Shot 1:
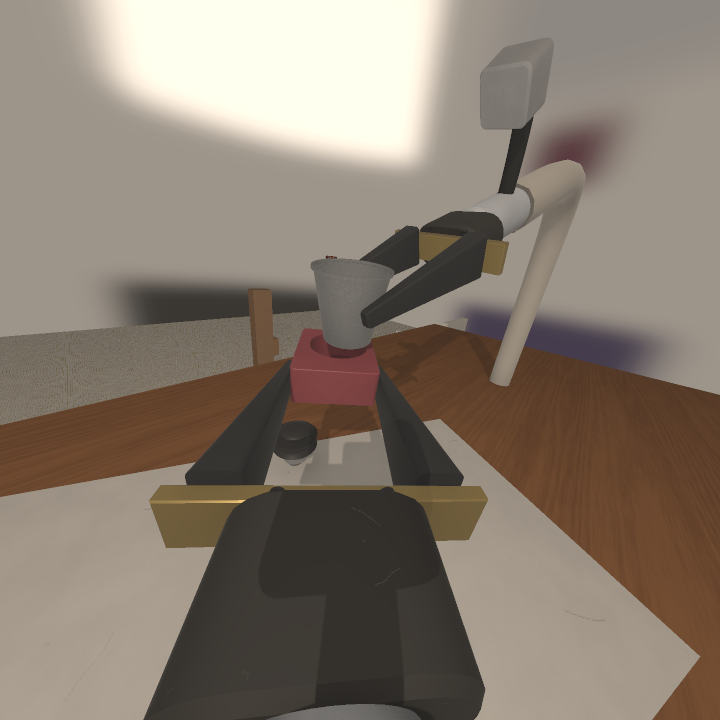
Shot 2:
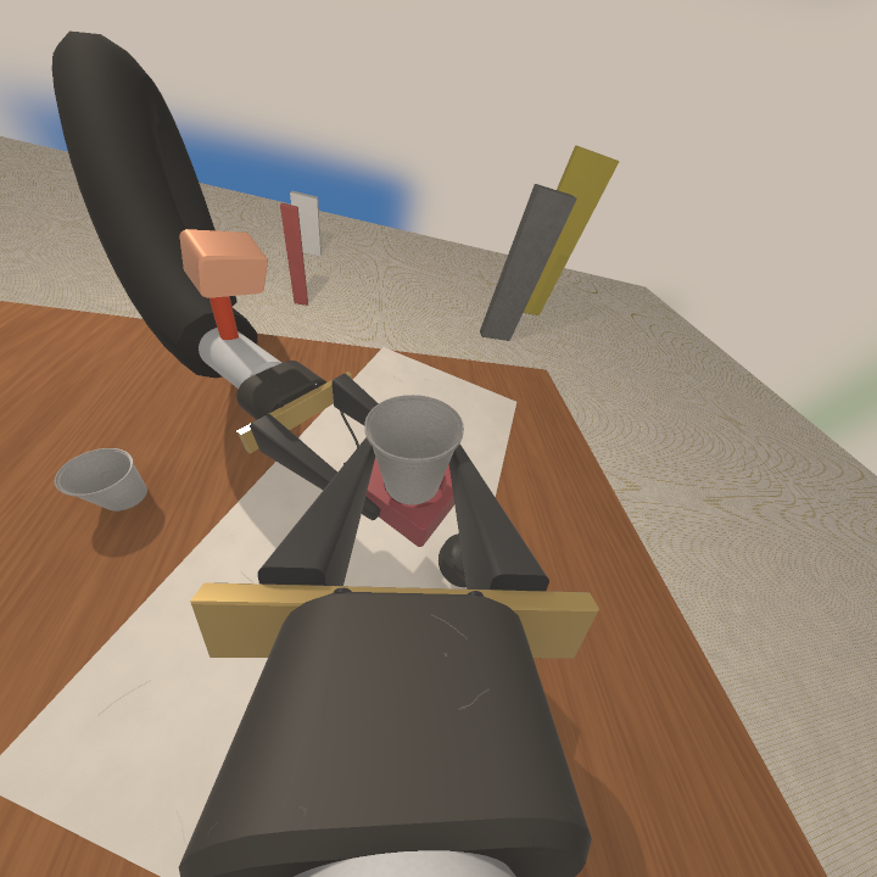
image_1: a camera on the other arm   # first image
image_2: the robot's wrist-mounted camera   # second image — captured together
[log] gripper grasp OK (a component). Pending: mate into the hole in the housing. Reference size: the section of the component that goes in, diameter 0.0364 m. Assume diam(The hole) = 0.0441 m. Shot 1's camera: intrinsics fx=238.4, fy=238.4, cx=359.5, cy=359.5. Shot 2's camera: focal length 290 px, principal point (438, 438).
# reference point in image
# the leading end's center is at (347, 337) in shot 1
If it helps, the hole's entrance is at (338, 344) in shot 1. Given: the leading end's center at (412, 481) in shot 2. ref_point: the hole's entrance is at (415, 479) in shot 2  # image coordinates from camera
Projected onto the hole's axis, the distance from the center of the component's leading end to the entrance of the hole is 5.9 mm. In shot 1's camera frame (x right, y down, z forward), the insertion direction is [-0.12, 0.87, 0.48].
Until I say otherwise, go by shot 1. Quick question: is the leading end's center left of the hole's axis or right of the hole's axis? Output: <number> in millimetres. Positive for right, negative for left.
6

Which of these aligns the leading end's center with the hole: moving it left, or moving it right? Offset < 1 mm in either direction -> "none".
Left

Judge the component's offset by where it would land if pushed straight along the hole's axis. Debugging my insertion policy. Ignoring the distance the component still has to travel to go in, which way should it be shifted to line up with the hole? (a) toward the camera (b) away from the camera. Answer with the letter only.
a

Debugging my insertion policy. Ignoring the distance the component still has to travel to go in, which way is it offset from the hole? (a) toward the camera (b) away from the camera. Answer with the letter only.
b

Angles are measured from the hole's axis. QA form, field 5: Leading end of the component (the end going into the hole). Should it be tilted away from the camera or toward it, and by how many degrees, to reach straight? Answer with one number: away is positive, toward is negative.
-4°

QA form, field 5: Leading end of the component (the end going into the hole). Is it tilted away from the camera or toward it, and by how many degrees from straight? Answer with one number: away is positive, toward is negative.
4°
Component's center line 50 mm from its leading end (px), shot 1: (352, 269)
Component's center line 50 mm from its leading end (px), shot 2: (414, 425)
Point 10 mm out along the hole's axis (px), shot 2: (416, 471)
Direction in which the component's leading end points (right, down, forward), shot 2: [-0.09, 0.72, 0.68]
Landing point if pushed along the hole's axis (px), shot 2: (411, 486)
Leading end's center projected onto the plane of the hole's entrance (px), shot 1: (346, 344)

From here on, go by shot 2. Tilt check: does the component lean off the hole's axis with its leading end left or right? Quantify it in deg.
Right, 2°

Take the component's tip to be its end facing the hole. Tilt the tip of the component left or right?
Left
